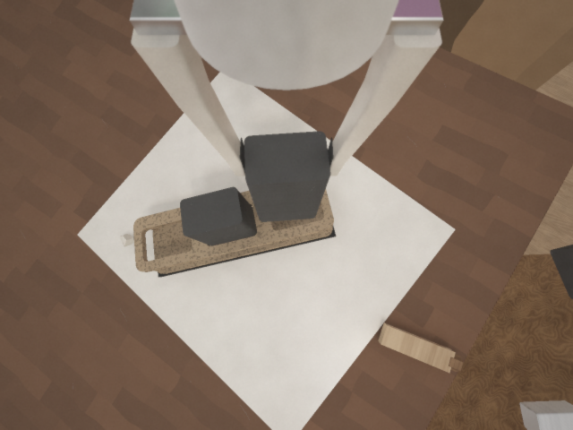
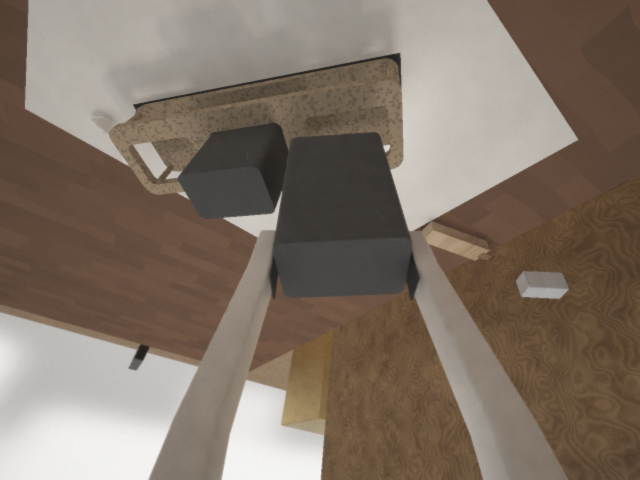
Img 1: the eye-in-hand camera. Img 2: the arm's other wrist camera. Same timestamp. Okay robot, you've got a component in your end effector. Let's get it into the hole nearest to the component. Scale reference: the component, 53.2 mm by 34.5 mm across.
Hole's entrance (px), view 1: [295, 208]
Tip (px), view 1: [286, 202]
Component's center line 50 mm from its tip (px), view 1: [286, 181]
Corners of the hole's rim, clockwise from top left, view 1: [266, 199], [316, 186], [325, 219], [272, 231]
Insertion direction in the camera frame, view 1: [0.12, 0.25, 0.96]
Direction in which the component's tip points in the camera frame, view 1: [0.00, 0.28, 0.96]
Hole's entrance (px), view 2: [347, 138]
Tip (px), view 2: [335, 161]
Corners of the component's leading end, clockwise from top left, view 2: [289, 137], [381, 131], [377, 182], [296, 187]
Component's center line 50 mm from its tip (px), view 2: [338, 212]
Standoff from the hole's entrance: 28 mm
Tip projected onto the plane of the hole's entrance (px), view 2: [339, 139]
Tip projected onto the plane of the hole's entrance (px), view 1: [289, 210]

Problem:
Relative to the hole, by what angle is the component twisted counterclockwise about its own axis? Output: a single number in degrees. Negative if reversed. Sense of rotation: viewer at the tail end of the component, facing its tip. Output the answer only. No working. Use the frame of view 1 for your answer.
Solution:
-8

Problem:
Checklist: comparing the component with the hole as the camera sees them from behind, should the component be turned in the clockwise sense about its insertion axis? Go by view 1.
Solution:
No

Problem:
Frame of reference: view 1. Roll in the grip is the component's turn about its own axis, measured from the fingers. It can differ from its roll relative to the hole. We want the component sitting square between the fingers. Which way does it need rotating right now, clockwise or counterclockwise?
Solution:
It needs rotating clockwise, by 4°.

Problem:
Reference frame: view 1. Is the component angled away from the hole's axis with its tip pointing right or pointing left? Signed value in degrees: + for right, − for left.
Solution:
-7

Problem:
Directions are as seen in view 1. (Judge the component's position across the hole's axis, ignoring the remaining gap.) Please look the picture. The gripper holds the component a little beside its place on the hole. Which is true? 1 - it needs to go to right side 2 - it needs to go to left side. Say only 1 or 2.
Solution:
1

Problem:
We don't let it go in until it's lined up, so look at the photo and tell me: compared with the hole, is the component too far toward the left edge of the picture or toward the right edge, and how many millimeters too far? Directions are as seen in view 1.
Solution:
Toward the left edge, 6 mm
